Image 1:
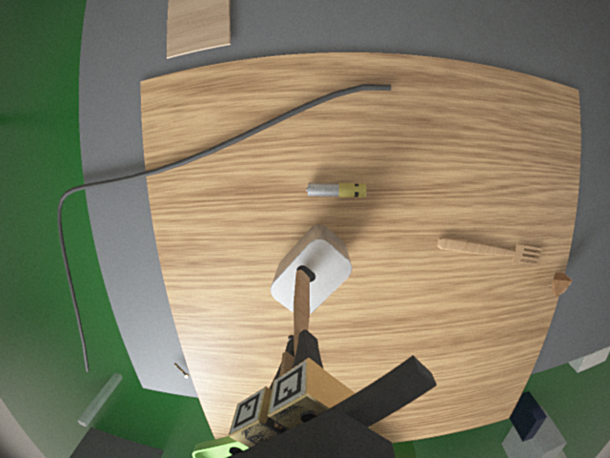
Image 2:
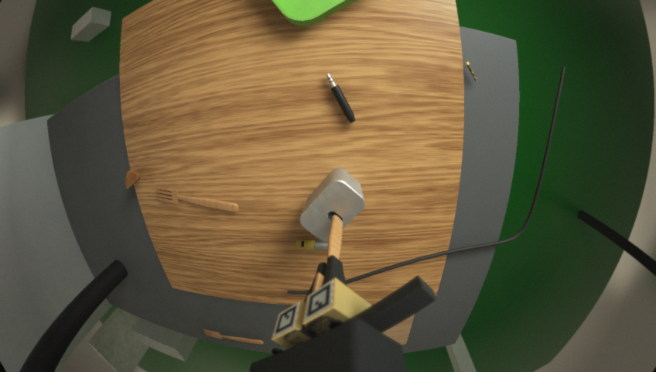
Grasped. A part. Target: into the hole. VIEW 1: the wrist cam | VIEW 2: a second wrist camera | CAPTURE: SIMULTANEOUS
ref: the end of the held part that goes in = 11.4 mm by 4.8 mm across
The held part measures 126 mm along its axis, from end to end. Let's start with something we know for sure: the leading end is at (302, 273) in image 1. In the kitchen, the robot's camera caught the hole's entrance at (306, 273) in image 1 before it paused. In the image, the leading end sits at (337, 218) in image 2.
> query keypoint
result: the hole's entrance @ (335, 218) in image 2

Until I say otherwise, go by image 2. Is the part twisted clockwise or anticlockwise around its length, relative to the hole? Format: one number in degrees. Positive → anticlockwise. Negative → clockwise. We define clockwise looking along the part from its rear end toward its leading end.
-5

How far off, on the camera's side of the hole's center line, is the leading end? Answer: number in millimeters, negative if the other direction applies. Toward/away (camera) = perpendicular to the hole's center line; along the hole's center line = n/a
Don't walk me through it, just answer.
0.0

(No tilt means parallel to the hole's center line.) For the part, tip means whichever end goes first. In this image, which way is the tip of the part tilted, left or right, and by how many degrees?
Right, 2 degrees

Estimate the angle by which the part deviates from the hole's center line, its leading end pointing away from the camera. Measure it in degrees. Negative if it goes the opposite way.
+3
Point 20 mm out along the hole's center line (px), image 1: (304, 286)
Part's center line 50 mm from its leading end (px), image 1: (301, 314)
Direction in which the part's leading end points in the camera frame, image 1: [0.02, -0.33, 0.94]
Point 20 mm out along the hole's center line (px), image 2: (334, 229)
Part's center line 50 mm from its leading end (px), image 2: (334, 247)
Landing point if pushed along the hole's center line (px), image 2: (337, 218)
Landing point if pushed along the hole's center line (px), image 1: (302, 273)
